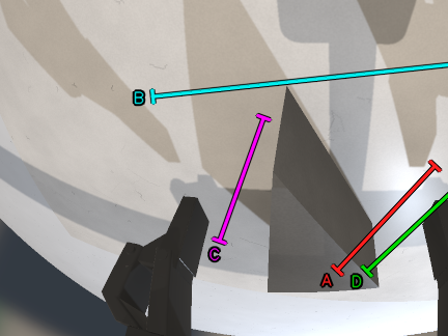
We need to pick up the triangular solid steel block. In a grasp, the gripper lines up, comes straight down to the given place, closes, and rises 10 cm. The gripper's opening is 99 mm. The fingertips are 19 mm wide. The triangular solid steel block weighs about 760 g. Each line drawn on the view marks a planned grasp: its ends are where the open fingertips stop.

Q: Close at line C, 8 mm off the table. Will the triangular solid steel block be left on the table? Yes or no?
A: Yes
